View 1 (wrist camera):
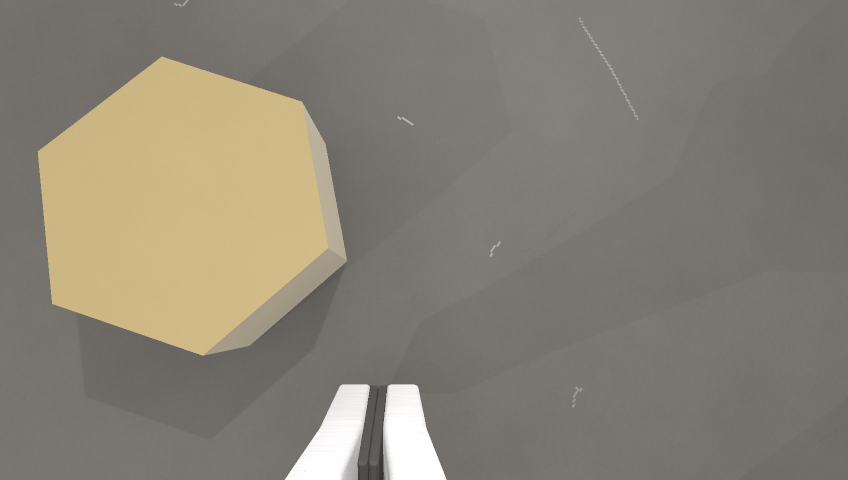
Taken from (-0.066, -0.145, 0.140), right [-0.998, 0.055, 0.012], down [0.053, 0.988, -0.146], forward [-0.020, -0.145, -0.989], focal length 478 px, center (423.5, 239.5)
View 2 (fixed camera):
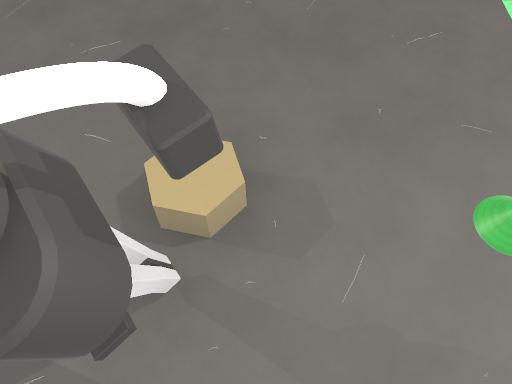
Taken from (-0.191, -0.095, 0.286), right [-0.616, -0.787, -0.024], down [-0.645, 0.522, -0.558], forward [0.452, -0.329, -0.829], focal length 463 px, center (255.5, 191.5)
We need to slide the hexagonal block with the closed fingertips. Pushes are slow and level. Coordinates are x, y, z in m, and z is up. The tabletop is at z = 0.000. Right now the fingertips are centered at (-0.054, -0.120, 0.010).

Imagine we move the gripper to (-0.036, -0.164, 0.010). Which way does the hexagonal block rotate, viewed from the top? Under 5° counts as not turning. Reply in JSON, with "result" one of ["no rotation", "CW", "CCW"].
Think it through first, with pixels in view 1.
The push goes from (379, 408) to (305, 245).
In view 1, it goes mostly up.
The center of mass is at (208, 212). Projected to the push's height, it's at (216, 215).
The push's line passes right of the center of mass.
Pushing up, right of the center of mass, turns it counterclockwise.
Answer: {"result": "CCW"}
